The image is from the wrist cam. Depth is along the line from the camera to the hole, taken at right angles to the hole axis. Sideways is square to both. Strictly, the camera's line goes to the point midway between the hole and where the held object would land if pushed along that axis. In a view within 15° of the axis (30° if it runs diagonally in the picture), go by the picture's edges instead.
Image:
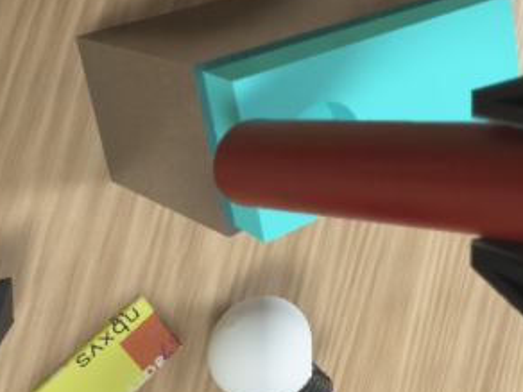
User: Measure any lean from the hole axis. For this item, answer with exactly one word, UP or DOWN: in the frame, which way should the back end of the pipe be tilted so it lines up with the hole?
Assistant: DOWN
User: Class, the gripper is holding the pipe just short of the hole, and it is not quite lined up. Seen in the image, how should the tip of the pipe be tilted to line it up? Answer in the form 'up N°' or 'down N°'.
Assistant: up 12°
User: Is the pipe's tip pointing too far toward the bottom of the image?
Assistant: Yes
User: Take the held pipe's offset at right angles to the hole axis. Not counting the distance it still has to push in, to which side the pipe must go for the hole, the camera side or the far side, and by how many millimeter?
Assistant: To the far side, 20.3 mm.
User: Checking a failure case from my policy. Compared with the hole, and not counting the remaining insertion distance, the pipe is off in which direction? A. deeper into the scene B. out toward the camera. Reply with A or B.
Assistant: B
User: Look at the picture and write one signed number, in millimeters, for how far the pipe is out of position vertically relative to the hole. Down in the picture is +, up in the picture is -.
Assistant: +9.3 mm
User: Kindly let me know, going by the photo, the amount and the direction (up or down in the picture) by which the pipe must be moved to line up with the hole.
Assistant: Up, 9.3 mm
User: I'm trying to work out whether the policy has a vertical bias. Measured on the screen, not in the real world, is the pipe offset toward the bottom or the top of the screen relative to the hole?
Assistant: Bottom
